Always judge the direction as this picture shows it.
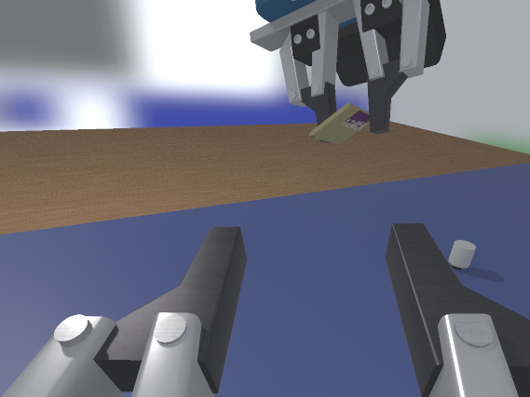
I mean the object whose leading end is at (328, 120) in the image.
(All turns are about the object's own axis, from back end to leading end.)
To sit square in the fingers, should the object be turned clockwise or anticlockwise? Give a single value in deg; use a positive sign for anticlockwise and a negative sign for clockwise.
-25
